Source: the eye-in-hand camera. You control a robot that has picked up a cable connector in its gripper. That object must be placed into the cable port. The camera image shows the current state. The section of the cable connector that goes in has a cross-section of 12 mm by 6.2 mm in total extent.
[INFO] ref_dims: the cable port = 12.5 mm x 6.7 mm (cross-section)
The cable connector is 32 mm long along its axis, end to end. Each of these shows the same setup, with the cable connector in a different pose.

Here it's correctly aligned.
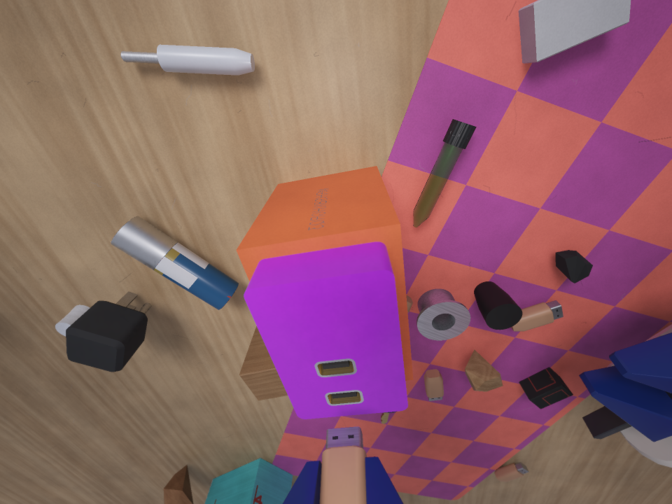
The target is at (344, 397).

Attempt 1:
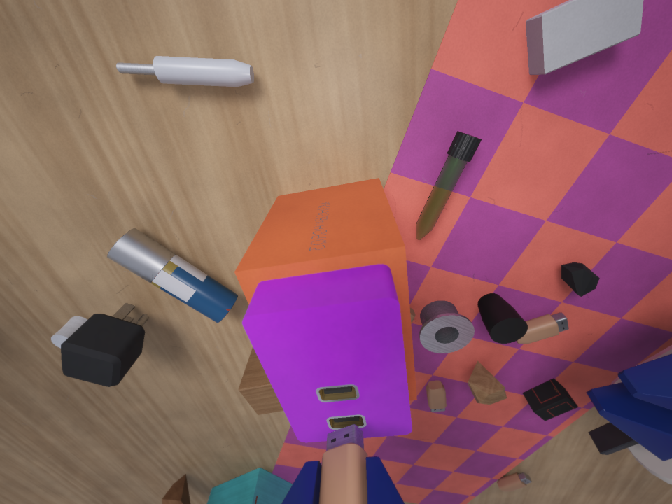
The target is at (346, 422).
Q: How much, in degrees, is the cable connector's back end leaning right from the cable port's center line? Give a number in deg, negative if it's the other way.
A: -1
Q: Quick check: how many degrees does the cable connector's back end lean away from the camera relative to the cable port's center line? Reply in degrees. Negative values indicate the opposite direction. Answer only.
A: -4

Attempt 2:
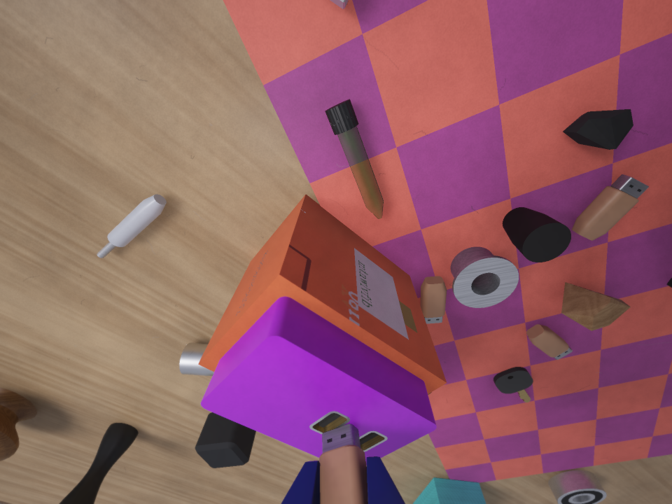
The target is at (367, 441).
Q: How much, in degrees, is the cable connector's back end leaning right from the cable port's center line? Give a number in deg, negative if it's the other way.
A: 5
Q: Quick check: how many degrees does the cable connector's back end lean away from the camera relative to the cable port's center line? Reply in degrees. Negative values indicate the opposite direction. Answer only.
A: 4

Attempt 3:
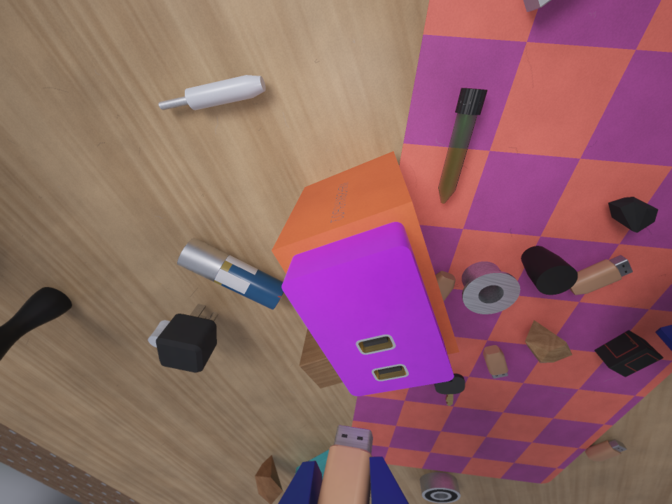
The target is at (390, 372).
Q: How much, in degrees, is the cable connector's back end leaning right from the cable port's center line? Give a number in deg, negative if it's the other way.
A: -8
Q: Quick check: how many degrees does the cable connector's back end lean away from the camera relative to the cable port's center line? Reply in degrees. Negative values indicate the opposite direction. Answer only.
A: 2

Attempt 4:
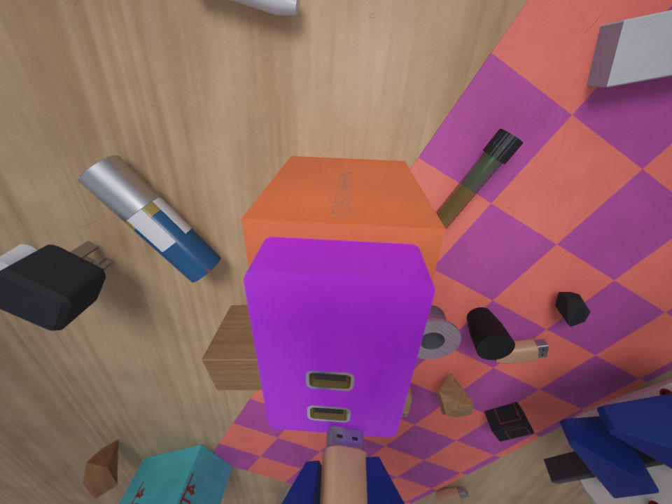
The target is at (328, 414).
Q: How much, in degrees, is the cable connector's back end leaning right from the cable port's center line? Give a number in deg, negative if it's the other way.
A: 2
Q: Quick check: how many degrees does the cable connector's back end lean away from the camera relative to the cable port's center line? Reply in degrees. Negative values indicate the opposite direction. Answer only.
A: -1

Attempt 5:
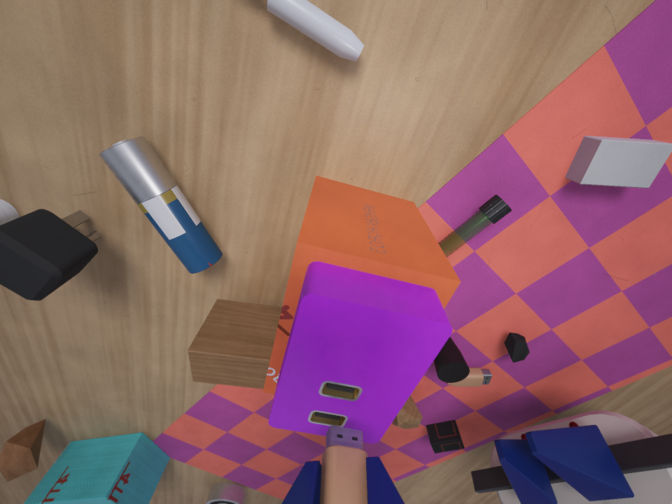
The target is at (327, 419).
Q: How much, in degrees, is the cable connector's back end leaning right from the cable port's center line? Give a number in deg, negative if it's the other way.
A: 0
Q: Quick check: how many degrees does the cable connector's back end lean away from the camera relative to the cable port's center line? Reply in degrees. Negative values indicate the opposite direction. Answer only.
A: 0
